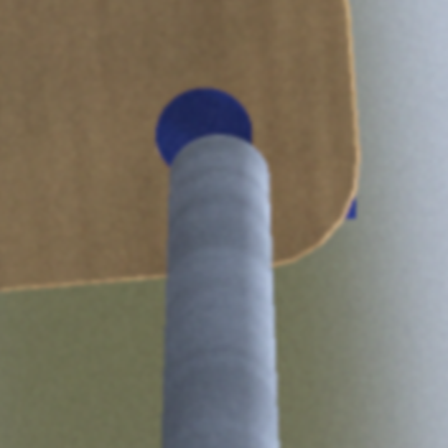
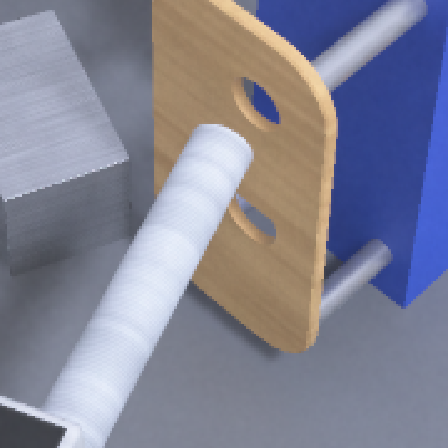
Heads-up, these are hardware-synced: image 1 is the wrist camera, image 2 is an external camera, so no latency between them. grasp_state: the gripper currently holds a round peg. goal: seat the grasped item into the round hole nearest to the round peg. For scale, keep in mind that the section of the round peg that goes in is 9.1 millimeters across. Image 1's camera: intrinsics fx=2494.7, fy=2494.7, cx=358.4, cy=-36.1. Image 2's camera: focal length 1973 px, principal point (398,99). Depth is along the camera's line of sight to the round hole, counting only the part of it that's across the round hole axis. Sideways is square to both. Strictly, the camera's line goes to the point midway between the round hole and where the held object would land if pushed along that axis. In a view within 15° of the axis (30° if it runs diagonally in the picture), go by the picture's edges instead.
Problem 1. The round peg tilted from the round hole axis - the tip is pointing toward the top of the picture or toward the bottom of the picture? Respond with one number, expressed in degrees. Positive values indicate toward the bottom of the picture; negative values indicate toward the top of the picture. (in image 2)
-20
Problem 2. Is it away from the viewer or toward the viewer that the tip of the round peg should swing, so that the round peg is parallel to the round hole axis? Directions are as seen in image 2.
toward
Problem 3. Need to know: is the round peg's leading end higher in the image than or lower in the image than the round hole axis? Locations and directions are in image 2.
lower
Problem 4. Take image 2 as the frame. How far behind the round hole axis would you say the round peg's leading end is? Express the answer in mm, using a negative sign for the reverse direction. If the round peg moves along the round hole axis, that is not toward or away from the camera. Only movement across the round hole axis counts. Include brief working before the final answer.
Tip at (222,145), round hole at (256,104)
Gap along the axis ≈ 9.2 mm
Pushed straight in, it lands at (268,109)
Its miss has a component of 6.7 px toward the viewer
Scale that way ≈ 3.37 px/mm
Offset = 6.7 / 3.37 = 2.0 mm
Answer: -2.0
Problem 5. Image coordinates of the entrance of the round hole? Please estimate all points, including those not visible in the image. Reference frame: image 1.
(204,136)
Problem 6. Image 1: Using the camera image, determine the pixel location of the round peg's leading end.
(218,177)
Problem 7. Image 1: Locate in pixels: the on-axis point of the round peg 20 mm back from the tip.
(219,302)
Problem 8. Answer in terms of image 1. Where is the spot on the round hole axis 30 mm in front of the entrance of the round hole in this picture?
(210,196)
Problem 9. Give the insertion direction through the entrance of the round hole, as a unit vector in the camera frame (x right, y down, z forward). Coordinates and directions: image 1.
[-0.08, -0.10, 0.99]
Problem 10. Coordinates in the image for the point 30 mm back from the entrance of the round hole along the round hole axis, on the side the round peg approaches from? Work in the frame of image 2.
(101,226)
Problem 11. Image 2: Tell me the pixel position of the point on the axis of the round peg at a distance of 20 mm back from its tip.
(162,257)
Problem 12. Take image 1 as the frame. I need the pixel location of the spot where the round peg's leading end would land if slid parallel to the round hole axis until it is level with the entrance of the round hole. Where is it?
(216,159)
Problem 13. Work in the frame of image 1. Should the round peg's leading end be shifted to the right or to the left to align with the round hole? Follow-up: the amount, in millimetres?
left, 1.1 mm
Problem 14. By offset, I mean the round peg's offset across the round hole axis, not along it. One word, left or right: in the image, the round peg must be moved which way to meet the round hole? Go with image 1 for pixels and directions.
left
